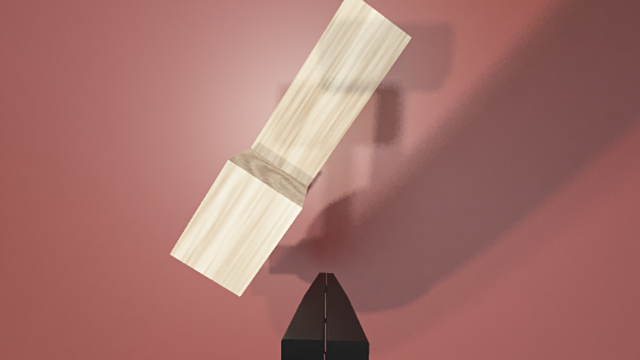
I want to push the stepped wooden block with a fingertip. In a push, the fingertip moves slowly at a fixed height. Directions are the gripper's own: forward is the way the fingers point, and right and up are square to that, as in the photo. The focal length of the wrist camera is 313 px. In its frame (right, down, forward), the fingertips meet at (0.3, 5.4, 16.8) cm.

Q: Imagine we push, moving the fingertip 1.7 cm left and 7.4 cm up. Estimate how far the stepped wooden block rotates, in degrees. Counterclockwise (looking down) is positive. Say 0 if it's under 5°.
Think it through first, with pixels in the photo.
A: The push goes from (326, 280) to (292, 141).
In the photo, it goes mostly up.
The center of mass is at (277, 169).
The push's line passes right of the center of mass.
Pushing up, right of the center of mass, turns it counterclockwise.
Answer: 15

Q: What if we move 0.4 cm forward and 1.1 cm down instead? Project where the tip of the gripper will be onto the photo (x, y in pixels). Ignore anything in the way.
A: (325, 294)
